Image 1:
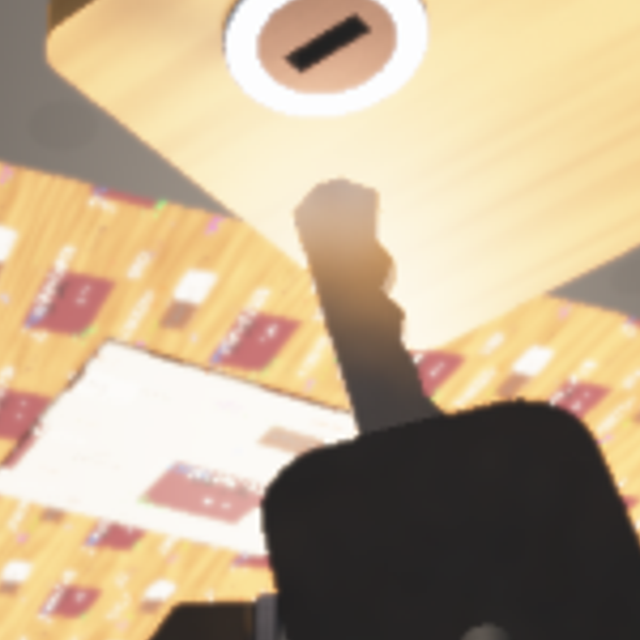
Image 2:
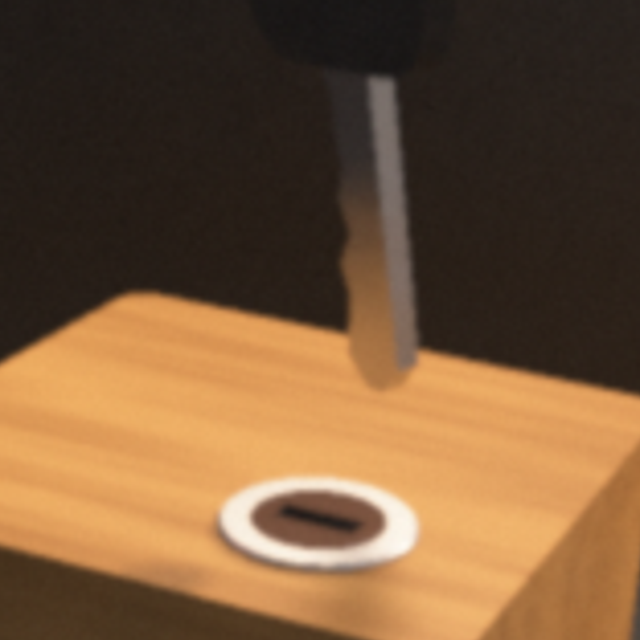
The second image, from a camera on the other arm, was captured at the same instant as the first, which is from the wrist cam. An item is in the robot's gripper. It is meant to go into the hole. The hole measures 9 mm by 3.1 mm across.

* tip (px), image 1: (330, 190)
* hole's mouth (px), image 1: (327, 43)
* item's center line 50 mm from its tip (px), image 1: (475, 623)
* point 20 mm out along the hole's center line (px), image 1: (353, 188)
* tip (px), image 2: (385, 386)
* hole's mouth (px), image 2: (319, 519)
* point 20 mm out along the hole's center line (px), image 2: (326, 336)
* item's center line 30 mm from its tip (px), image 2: (354, 83)
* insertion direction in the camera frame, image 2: [-0.07, 0.85, 0.52]
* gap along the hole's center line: 0.0142 m
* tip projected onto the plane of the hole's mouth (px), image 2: (377, 513)
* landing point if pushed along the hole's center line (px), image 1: (314, 90)
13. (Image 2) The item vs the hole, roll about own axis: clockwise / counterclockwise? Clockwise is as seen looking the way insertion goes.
clockwise
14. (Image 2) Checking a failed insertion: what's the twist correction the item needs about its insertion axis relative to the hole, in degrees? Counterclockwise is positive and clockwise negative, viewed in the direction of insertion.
29°
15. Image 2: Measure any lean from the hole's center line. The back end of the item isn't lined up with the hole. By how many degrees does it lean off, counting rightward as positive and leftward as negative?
-9°
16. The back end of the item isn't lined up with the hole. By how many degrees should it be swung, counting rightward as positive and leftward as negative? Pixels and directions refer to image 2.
+9°
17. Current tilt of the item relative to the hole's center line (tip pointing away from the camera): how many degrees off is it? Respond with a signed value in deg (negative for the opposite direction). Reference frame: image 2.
-1
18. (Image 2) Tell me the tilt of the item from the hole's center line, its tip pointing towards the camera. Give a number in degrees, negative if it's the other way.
1
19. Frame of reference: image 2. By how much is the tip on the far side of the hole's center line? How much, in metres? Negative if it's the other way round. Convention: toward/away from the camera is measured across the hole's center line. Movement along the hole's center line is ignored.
0.0022
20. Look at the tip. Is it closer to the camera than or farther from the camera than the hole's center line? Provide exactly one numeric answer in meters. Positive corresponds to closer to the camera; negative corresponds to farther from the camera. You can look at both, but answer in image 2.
-0.0022
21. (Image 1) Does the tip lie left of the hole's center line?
yes
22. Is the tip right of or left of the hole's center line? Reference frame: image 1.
left
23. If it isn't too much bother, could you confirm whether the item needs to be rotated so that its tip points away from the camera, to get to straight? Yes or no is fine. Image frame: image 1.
No
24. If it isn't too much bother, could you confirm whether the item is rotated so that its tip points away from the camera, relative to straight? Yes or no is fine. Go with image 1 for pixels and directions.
Yes
